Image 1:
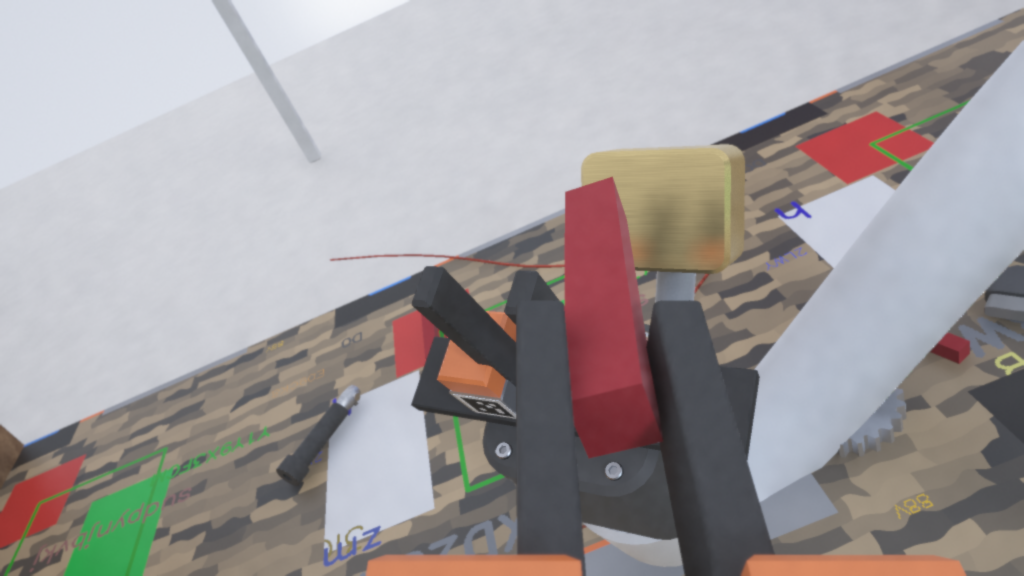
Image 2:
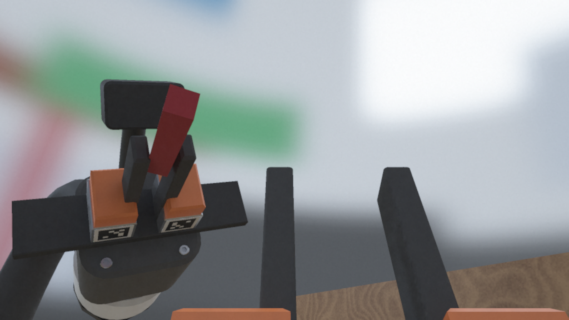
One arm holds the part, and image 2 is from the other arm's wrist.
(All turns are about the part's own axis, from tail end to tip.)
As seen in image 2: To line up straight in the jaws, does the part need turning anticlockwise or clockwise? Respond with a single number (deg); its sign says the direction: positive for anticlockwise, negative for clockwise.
21
